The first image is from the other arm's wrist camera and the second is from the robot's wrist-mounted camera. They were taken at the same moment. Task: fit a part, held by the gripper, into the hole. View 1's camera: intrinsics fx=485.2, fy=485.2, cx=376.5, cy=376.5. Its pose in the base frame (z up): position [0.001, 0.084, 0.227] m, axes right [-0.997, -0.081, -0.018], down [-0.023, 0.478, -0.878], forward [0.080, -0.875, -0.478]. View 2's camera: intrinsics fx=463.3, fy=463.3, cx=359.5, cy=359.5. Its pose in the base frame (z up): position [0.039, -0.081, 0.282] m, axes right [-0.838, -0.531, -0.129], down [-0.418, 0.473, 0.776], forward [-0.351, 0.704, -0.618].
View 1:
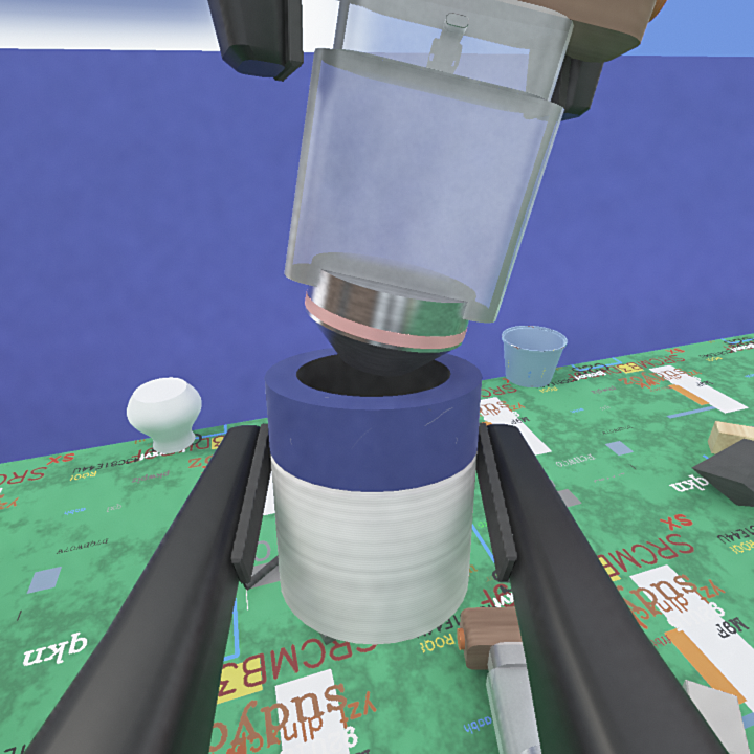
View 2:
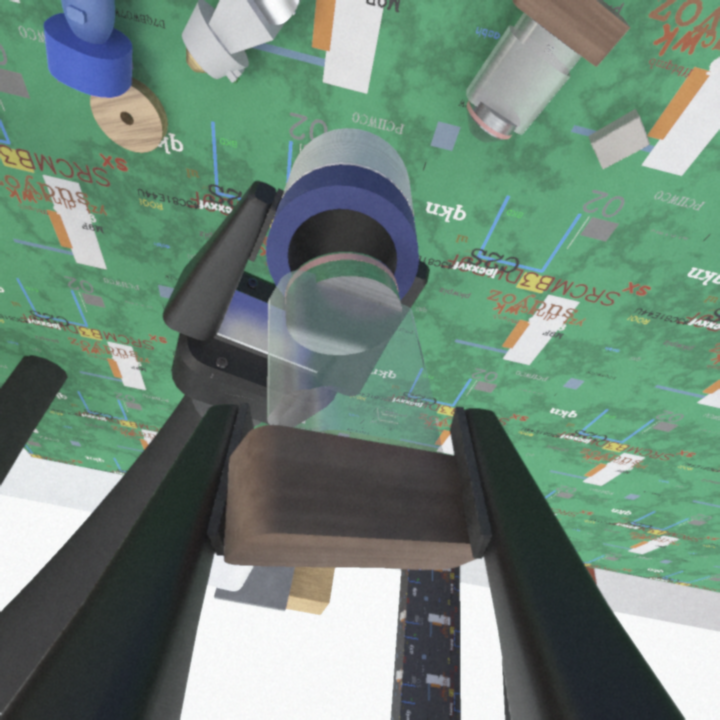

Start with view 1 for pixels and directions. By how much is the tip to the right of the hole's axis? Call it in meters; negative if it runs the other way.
0.000
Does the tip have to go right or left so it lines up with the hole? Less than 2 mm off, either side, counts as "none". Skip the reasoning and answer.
none
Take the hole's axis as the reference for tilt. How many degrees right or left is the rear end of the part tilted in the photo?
12° right.
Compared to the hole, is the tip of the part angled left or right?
Left.
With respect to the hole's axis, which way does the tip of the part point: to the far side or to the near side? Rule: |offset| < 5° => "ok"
far side
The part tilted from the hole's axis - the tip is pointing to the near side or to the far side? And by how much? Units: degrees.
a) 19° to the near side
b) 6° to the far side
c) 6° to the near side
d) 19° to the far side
b
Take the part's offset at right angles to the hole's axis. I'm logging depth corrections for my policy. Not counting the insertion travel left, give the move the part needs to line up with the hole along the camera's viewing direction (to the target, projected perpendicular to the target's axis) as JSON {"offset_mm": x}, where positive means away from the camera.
{"offset_mm": 3}
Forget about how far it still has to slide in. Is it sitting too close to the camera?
Yes
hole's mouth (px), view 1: (373, 370)
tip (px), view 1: (375, 360)
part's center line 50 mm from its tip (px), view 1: (444, 59)
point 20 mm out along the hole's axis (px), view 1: (372, 267)
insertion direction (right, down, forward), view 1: [0.00, 0.95, 0.30]
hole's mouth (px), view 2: (342, 261)
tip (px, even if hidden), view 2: (339, 274)
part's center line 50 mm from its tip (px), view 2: (358, 436)
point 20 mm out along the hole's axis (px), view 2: (338, 303)
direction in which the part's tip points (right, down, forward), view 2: [-0.11, -0.80, 0.59]
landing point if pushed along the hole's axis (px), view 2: (339, 268)
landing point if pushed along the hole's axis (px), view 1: (375, 374)
